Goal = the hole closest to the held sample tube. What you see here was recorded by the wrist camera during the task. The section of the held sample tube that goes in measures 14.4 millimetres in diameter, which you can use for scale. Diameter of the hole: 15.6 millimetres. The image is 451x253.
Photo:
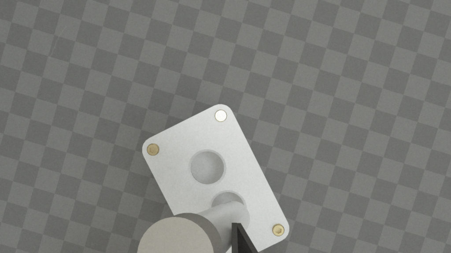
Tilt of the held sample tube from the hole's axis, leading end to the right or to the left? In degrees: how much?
Right, 9°
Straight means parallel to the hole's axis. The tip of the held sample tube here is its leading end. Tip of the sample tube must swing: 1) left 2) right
1
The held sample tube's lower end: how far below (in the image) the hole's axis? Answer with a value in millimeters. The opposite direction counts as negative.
-0.8
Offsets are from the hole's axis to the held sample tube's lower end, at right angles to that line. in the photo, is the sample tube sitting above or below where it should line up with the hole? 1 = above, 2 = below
1
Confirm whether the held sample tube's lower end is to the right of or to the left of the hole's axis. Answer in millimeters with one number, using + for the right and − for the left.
2.2
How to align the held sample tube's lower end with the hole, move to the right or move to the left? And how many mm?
Left, 2.2 mm
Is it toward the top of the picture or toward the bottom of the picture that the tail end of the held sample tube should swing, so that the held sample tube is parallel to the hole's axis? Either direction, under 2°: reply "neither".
Down
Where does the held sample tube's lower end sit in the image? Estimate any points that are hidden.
(233, 218)
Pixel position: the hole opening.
(227, 209)
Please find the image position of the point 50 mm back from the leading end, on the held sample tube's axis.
(207, 235)
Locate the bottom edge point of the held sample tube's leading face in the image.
(232, 234)
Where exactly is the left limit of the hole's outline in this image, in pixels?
(211, 209)
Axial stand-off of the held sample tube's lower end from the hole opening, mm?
Can't tell exactly when looking along the axis: about 11 to 31 mm. A side view would help.
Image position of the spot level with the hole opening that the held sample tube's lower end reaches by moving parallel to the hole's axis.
(232, 207)
